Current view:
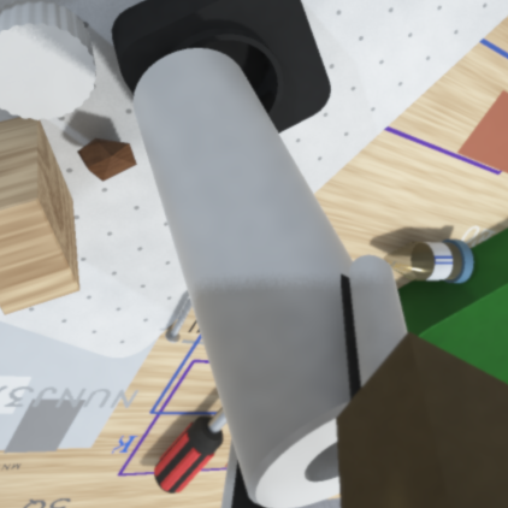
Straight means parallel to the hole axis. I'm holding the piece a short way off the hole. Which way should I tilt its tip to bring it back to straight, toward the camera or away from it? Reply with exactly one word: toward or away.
away
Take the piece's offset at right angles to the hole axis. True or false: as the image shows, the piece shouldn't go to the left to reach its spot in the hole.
True
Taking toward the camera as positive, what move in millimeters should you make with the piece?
-7 mm
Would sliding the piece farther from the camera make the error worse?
No
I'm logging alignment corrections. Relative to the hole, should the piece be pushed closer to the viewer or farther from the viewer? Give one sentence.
It should be pushed farther from the viewer.
